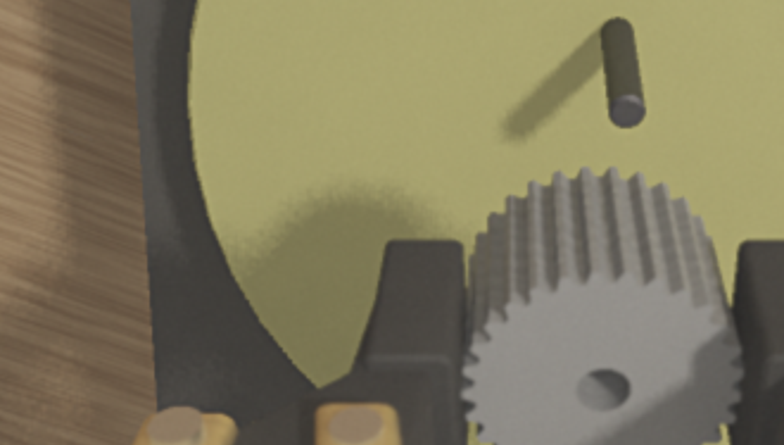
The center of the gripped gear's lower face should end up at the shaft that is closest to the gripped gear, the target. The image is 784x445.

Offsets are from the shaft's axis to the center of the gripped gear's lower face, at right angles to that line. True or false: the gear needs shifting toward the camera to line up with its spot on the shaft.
True
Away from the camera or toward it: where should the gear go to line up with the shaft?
Toward it
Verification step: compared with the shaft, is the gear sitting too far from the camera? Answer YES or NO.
YES
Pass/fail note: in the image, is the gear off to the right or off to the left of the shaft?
Off to the left
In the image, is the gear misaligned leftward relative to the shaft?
Yes
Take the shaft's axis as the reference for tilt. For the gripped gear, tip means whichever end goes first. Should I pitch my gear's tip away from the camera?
No.
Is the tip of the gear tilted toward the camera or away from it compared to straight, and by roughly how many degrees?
Away from the camera, 2°
